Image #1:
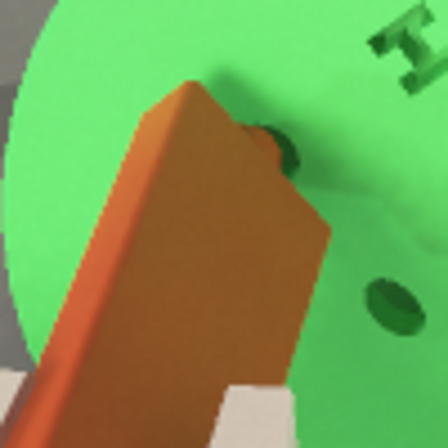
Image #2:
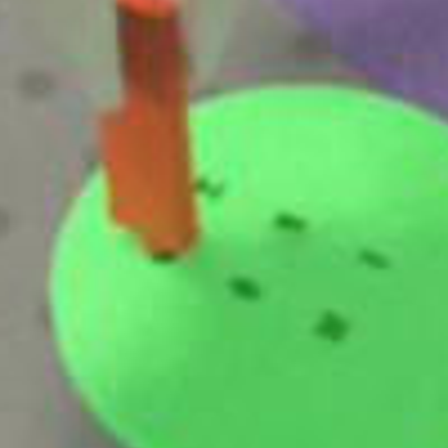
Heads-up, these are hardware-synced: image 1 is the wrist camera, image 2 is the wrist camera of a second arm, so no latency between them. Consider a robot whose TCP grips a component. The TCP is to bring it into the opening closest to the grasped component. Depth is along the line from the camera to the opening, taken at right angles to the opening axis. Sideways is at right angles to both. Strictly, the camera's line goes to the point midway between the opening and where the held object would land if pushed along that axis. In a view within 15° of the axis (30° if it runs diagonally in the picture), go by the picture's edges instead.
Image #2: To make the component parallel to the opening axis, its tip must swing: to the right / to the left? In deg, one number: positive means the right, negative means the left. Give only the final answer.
+2.5
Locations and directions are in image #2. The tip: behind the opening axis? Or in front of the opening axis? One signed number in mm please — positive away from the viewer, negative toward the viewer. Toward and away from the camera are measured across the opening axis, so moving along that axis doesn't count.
+1
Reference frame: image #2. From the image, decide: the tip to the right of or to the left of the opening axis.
Left
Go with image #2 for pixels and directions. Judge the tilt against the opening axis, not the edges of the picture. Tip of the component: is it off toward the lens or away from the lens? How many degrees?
Toward the lens, 3.0°
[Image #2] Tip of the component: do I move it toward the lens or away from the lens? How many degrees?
Away from the lens, 3.0°
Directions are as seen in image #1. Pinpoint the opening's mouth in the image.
(261, 159)
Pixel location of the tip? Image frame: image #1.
(246, 156)
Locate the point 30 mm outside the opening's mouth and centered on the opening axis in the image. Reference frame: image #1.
(194, 315)
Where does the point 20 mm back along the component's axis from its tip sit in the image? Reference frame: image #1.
(212, 248)
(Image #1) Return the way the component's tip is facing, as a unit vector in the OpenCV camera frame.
[-0.02, -0.56, 0.83]
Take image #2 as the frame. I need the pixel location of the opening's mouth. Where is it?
(162, 251)
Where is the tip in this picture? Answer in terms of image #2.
(155, 243)
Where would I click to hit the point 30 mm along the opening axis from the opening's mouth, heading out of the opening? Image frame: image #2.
(148, 159)
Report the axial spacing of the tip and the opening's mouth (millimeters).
2 mm
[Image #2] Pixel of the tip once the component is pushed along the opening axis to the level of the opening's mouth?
(156, 249)
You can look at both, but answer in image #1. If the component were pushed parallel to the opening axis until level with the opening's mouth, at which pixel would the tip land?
(250, 147)
